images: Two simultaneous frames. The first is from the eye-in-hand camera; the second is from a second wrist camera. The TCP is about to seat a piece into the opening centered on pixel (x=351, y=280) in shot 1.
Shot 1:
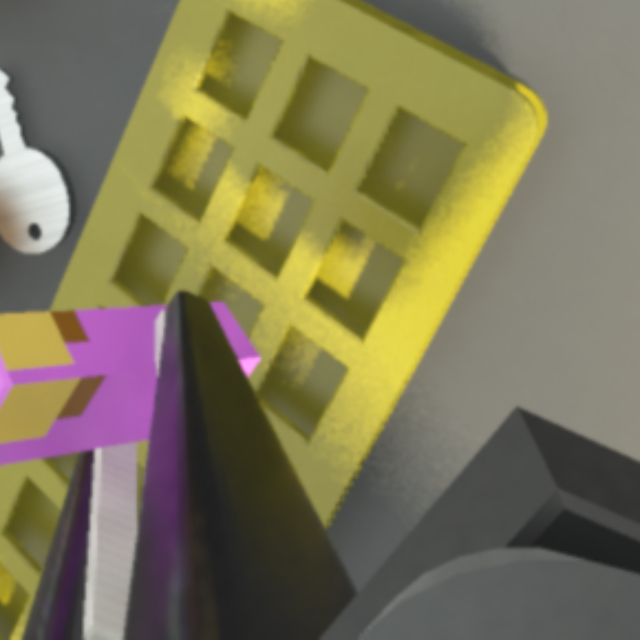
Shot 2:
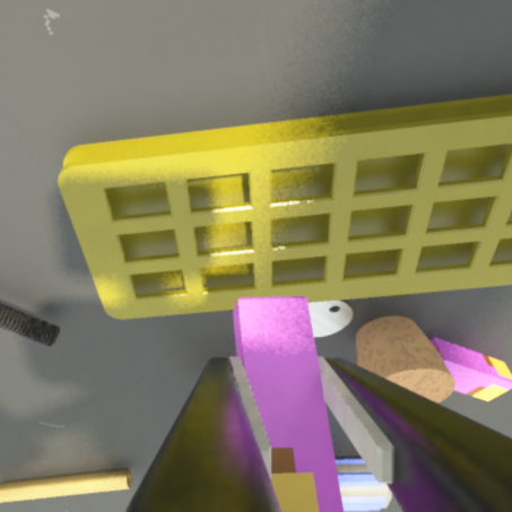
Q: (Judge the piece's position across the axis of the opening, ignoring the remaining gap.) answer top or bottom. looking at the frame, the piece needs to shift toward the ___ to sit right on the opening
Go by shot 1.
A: top
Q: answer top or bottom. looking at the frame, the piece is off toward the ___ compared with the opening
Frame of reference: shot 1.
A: bottom
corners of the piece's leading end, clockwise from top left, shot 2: (240, 297), (303, 296), (294, 307), (235, 308)
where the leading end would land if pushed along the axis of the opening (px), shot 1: (306, 298)
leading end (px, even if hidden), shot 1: (220, 364)
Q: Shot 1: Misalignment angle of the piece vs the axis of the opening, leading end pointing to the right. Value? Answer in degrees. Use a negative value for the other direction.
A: 18.0
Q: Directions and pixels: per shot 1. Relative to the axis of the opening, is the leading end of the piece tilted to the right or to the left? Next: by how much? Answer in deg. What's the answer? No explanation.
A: 18.0° right
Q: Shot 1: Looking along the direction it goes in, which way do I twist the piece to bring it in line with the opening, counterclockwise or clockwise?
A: Twist it 7.7° counterclockwise.
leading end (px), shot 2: (268, 302)
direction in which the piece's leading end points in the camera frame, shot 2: [-0.02, -0.85, 0.52]
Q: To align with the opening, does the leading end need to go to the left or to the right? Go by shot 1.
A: right
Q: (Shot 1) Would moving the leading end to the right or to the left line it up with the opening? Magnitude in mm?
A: 8.1 mm right
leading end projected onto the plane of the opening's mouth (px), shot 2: (249, 205)
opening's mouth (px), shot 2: (219, 194)
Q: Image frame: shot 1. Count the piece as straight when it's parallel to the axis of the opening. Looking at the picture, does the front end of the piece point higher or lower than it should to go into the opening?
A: lower
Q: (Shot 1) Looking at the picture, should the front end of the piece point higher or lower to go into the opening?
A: higher
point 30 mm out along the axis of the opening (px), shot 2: (230, 283)
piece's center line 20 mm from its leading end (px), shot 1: (111, 376)
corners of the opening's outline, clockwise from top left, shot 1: (341, 219), (403, 260), (361, 340), (302, 298)
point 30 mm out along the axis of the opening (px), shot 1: (277, 339)
